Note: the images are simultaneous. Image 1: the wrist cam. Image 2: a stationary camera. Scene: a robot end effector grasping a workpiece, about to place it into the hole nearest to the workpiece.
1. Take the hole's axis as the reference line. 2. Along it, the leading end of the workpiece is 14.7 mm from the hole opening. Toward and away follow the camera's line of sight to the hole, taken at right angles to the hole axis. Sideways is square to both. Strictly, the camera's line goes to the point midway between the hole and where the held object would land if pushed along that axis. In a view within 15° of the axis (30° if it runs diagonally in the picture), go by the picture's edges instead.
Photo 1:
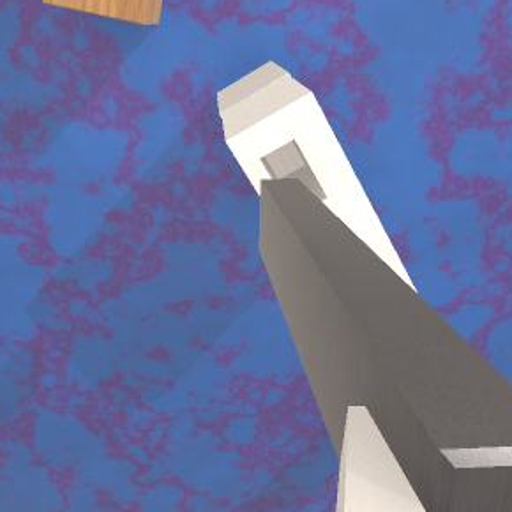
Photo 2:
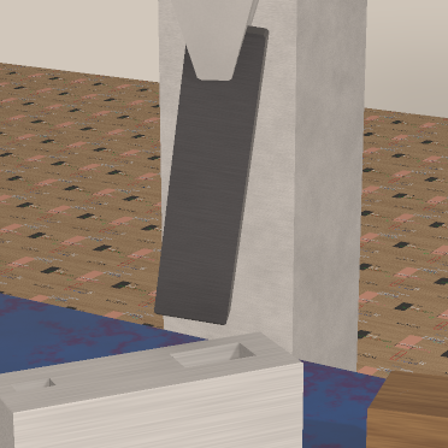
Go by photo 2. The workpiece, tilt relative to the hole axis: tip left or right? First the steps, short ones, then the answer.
Tip at (192, 314)
50 mm back along its center line: (206, 204)
If it were straight, that would be at (190, 201)
The difference has a component of 15.4 px right
At about 2.4 px/mm, that's 15.4 / 2.4 = 6.4 mm
Its back end leans asin(6.4 / 50) = 7° that way, so its tip points left
Answer: left
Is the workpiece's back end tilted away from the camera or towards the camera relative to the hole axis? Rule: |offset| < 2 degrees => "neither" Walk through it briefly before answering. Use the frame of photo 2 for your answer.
If it were straight, the workpiece would be seen about 70° from end-on
It's seen about 67° from end-on
Its back end leans 70 - 67 = 3° towards the camera, so its tip points away from the camera
Answer: towards
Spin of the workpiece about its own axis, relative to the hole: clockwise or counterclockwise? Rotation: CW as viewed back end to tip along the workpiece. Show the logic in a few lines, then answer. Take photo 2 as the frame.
Across its tip, its midline runs from (159, 308) to (225, 319)
Matched to the hole, that would run from (161, 315) to (222, 312)
So it's rolled about 31° clockwise
Answer: clockwise
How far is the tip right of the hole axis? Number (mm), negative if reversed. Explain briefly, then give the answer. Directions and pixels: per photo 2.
Tip at (192, 314), hole at (212, 354)
Gap along the axis ≈ 14.7 mm
Pushed straight in, it lands at (192, 345)
Its miss has a component of 20.2 px left
Scale that way ≈ 2.33 px/mm
Offset = 20.2 / 2.33 = 8.7 mm
Answer: -8.7
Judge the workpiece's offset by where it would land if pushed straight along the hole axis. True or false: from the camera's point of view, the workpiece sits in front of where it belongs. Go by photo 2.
False
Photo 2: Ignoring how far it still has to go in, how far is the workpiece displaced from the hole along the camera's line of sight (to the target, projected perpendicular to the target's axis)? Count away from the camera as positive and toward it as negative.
+10.6 mm
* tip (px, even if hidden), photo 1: (277, 213)
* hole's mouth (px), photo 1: (294, 178)
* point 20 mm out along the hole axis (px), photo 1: (304, 197)
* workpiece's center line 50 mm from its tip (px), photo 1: (311, 268)
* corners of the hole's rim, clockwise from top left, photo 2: (169, 353), (239, 342), (256, 355), (185, 367)
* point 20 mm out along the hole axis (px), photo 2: (212, 310)
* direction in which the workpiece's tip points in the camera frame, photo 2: [-0.13, 0.91, 0.39]
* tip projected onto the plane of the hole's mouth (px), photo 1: (272, 199)
